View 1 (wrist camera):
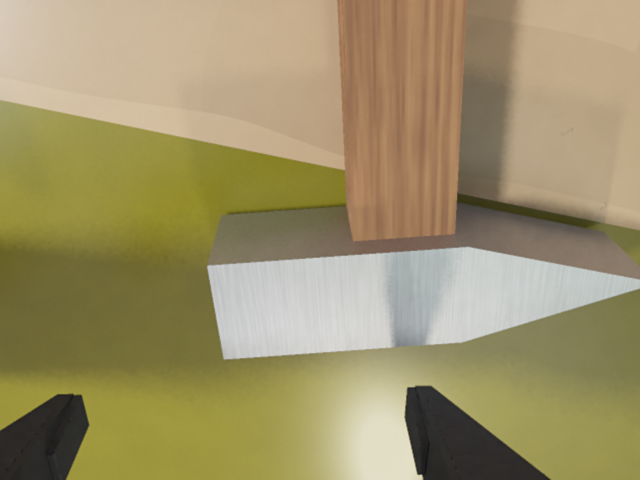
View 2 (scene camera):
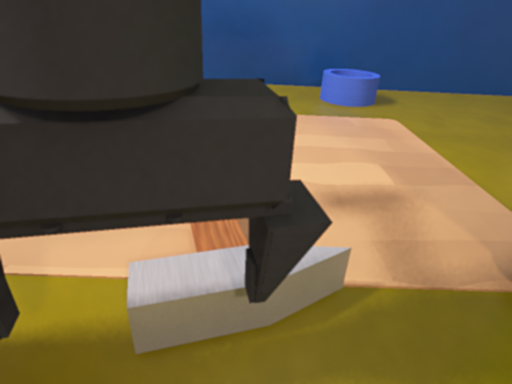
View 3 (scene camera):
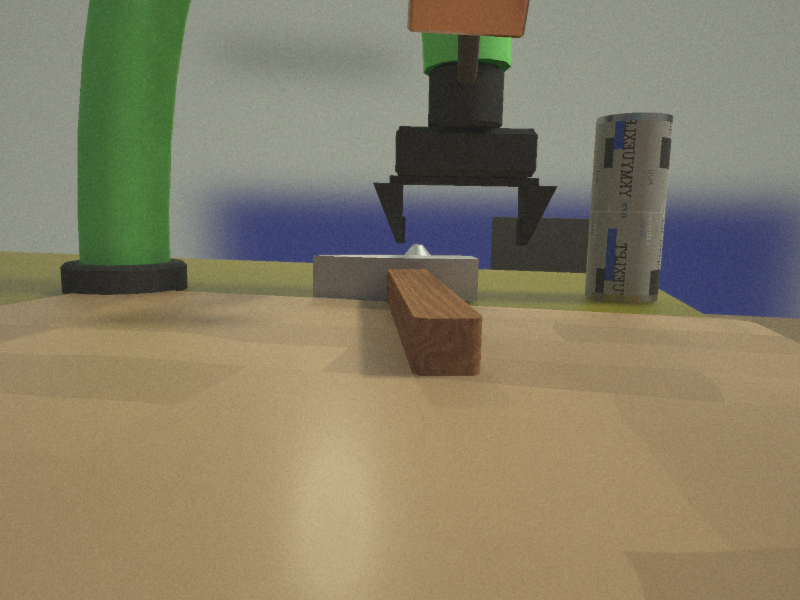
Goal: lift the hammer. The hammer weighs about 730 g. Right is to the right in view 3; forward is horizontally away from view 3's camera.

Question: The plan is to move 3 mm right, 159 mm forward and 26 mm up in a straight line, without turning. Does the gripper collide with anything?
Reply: No
